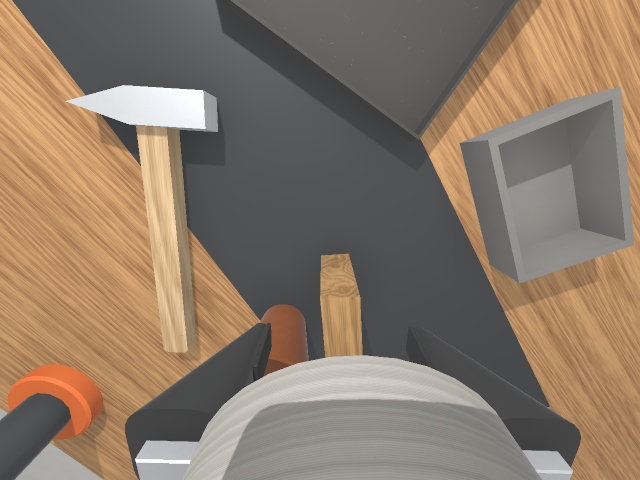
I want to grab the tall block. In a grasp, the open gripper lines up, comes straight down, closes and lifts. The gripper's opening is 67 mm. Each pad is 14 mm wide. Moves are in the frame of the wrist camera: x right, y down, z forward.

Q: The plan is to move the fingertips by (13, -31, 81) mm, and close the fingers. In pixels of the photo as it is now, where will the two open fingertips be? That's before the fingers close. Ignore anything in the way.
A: (306, 259) and (391, 261)

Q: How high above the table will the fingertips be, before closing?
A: 48 mm

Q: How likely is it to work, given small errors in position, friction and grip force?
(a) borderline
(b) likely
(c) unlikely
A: c

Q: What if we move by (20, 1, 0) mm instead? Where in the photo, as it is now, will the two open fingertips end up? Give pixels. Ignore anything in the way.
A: (311, 335) and (447, 339)

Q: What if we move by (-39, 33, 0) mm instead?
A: (193, 401) and (328, 405)
